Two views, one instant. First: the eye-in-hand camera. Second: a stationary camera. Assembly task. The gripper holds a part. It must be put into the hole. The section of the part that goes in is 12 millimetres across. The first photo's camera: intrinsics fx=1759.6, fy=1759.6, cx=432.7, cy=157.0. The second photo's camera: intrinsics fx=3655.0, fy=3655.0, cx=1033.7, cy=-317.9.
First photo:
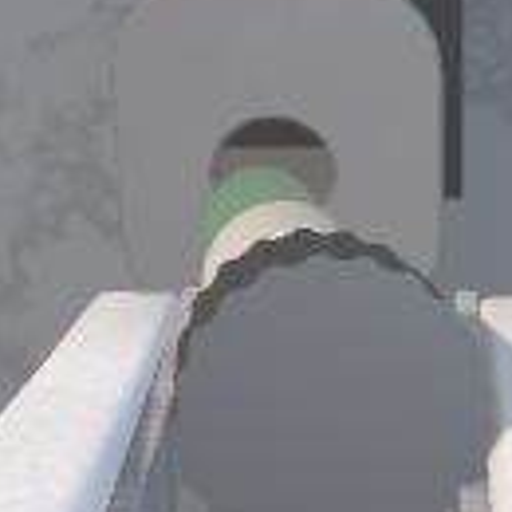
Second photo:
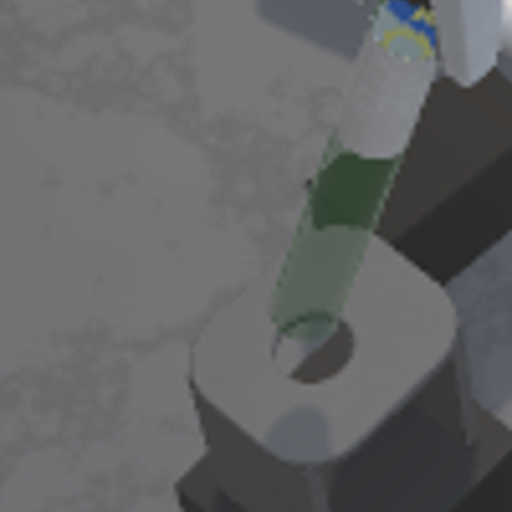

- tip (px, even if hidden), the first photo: [261, 222]
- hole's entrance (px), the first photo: [274, 177]
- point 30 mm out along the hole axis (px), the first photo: [246, 294]
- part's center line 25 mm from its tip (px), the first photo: [270, 246]
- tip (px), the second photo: [302, 315]
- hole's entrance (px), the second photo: [312, 346]
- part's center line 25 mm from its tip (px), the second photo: [335, 226]
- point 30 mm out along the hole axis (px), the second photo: [294, 260]
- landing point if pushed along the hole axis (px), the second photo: [309, 347]
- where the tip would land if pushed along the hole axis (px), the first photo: [271, 181]
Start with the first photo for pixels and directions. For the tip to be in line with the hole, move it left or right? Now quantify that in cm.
right, 0.02 cm
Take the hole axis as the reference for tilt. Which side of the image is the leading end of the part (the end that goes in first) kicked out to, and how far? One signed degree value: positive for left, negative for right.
3°
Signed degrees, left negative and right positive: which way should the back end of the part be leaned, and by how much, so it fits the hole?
-3°
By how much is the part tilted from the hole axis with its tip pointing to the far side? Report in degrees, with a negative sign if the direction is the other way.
19
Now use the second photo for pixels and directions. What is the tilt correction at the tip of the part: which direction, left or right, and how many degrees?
Right, 19°
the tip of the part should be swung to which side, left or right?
right
